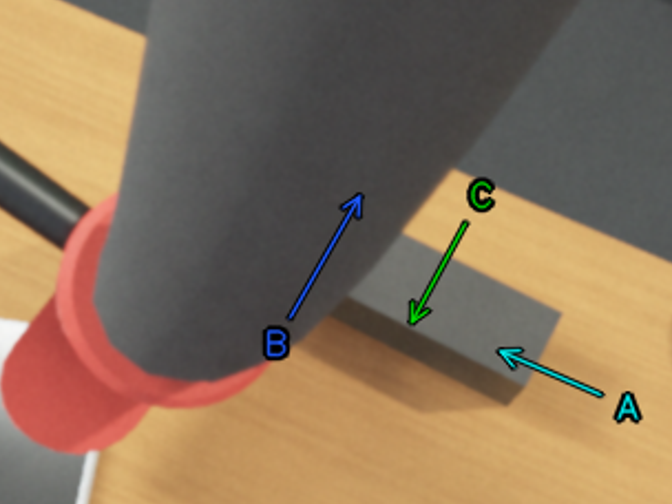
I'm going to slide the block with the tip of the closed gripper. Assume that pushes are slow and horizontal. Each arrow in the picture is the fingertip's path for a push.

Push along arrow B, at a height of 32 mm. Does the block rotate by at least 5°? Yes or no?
Yes
